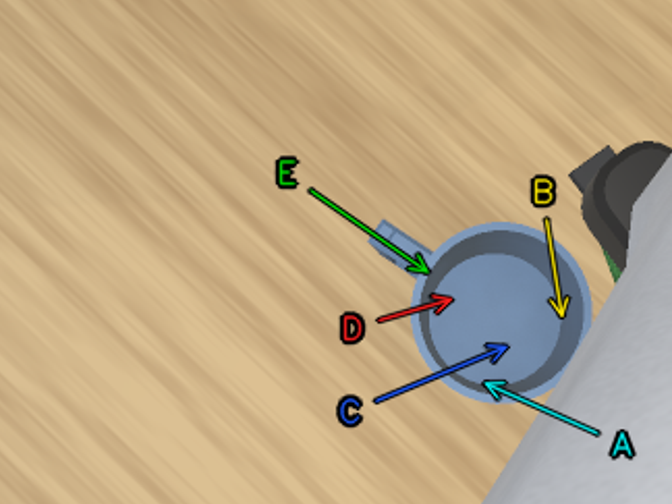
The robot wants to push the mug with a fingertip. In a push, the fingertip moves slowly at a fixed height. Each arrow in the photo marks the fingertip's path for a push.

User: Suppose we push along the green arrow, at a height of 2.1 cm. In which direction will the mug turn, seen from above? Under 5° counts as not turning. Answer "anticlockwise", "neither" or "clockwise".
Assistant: neither
